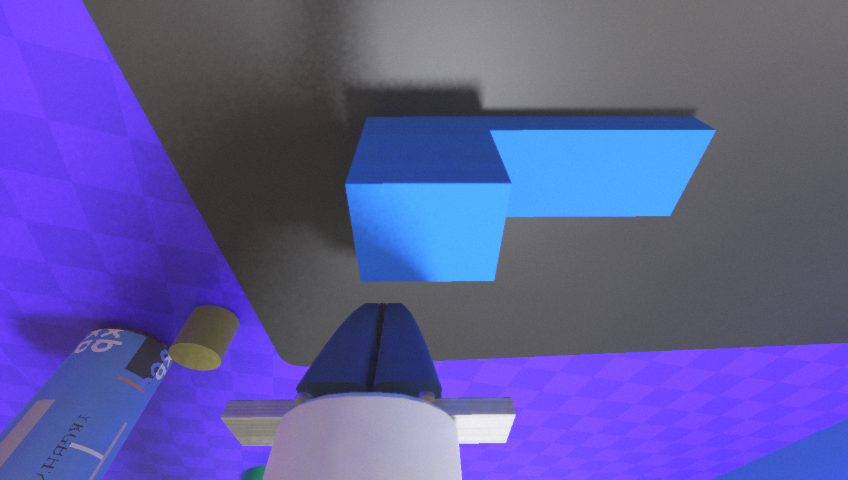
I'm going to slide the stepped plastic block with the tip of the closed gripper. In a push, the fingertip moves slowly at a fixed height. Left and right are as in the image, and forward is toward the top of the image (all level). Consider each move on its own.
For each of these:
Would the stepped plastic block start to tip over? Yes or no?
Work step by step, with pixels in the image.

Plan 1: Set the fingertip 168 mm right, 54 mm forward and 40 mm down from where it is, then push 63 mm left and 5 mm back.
Center of mass: (481, 184)
Path: (782, 147) to (629, 159)
The push is 10 mm up, and the edge of the base is 47 mm past the center of mass.
Tipping takes table friction over about 4.7, and most tables have less.
Answer: No

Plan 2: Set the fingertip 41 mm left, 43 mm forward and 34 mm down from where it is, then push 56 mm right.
Center of mass: (481, 184)
Path: (285, 181) to (417, 180)
The push is 16 mm up, and the edge of the base is 91 mm past the center of mass.
Tipping takes table friction over about 5.7, and most tables have less.
Answer: No
